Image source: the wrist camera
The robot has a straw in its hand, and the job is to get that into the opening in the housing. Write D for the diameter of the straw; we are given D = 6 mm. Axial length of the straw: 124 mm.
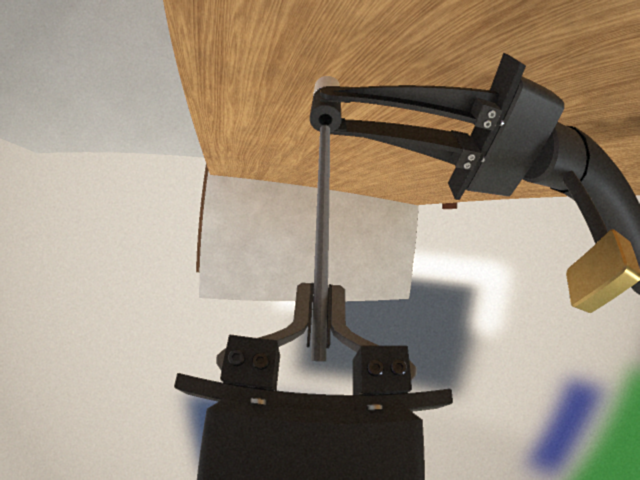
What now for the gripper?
Swing the straw's rear end 11° to the near side, pivoting on its tip. Move the straw 3.9 mm to the near side. Then slide it straight in.
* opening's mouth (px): [325, 119]
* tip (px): [325, 129]
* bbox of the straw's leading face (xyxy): [320, 125, 330, 132]
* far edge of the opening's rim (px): [325, 125]
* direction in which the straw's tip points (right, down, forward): [0.03, -0.91, 0.42]
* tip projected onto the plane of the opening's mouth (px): [325, 125]
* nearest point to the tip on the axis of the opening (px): [325, 123]
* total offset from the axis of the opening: 3.9 mm
